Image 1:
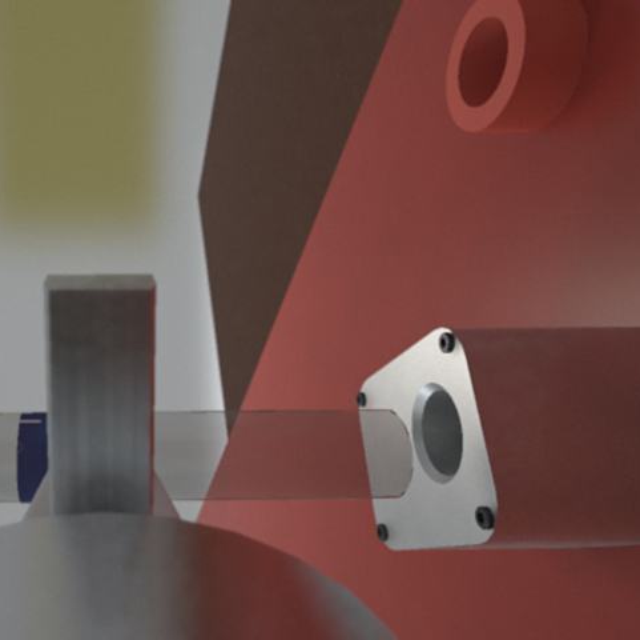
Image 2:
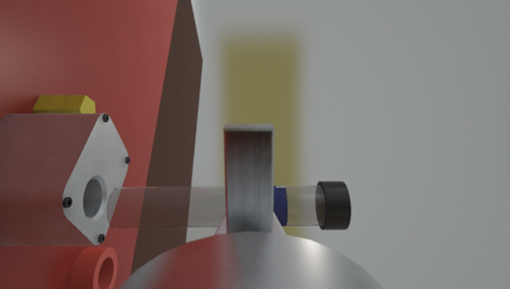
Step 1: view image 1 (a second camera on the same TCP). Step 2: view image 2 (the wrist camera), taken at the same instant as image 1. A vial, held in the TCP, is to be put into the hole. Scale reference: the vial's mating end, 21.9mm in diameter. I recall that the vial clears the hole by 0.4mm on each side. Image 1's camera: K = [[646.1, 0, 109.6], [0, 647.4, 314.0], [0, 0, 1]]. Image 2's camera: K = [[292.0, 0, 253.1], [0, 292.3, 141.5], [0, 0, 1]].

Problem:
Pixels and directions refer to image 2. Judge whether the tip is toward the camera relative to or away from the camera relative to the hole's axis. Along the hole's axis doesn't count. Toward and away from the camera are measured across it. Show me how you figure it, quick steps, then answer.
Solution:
Image 2: tip at (115, 207), hole at (95, 198)
Image 1: tip at (394, 453), hole at (435, 432)
Let g be the gap along the axis, d the offset away from image 2's camera, and s the offset downward in image 2
s ≈ 5.3 mm
In image 2 it looks 9.7 mm out along the axis: 0.89 g + 0.46 d - 0.01 s = 9.7
In image 1 it looks 4.9 mm across the axis (down is positive): -0.76 d - 0.65 s = 4.9
Solving: g = 16.6 mm, d = -11.0 mm
=> toward
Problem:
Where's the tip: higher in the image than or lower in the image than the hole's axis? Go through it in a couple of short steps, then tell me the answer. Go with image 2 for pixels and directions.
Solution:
Tip at (115, 207), hole at (95, 198)
Gap along the axis ≈ 16.6 mm
Pushed straight in, it lands at (84, 207)
Its miss has a component of 9.6 px down in the image
Scale that way ≈ 1.81 px/mm
Offset = 9.6 / 1.81 = 5.3 mm
=> lower
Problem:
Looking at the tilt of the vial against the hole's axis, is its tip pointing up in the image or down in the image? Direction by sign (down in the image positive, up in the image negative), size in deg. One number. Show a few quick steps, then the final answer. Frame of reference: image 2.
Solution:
Tip at (115, 207)
50 mm back along its center line: (206, 206)
If it were straight, that would be at (206, 206)
The difference has a component of 0.0 px up in the image
At about 1.86 px/mm, that's 0.0 / 1.86 = 0.0 mm
Its rear end leans asin(0.0 / 50) = 0° that way
=> 0
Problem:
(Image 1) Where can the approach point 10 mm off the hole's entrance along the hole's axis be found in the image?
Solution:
(398, 433)
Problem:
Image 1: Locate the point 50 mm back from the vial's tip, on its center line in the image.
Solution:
(195, 455)
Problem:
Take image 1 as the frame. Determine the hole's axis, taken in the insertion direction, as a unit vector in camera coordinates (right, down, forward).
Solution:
[1.00, -0.01, 0.02]
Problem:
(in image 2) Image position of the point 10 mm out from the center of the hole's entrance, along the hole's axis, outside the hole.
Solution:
(113, 197)
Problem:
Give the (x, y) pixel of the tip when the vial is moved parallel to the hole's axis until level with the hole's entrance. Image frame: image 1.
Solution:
(460, 452)
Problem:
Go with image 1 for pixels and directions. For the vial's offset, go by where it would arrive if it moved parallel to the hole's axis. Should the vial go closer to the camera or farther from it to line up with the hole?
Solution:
Farther
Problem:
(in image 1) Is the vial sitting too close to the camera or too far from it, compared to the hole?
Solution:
Too close
